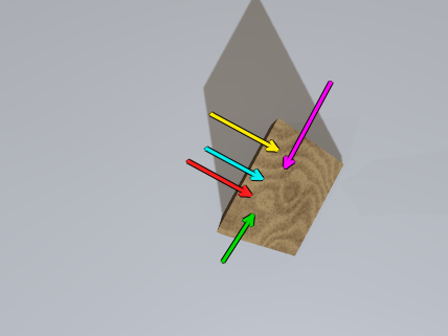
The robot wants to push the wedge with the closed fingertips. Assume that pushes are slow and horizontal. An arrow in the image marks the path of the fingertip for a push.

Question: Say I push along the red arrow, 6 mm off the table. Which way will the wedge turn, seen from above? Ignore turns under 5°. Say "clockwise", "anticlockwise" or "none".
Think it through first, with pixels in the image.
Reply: The push goes from (188, 161) to (249, 194).
In the image, it goes mostly right.
The center of mass is at (274, 186).
The push's line passes below the center of mass.
Pushing right, below the center of mass, turns it counterclockwise.
Answer: anticlockwise
